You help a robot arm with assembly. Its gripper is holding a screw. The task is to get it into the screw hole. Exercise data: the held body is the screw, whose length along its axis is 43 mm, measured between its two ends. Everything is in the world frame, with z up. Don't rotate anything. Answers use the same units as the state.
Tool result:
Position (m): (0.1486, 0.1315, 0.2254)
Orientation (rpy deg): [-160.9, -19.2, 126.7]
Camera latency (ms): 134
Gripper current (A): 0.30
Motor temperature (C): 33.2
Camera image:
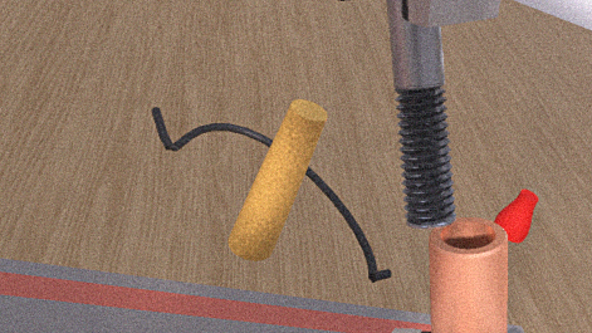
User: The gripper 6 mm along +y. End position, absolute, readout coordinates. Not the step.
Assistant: (0.1486, 0.1375, 0.2254)
